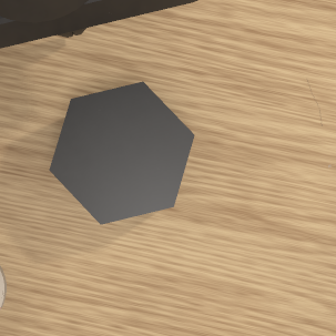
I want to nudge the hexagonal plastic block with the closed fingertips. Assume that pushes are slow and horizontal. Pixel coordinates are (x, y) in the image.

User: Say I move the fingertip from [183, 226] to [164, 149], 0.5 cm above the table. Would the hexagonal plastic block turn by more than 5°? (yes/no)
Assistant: yes
